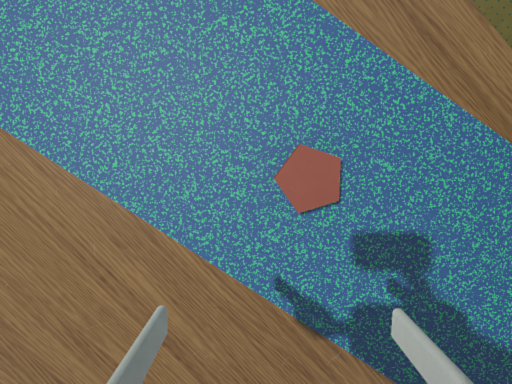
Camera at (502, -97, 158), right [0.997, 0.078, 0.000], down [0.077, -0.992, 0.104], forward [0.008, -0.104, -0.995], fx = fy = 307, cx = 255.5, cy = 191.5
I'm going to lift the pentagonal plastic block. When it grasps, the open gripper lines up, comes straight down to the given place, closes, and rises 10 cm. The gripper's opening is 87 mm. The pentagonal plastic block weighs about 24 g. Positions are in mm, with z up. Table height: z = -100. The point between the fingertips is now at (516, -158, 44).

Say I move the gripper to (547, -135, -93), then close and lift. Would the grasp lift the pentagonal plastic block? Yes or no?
No
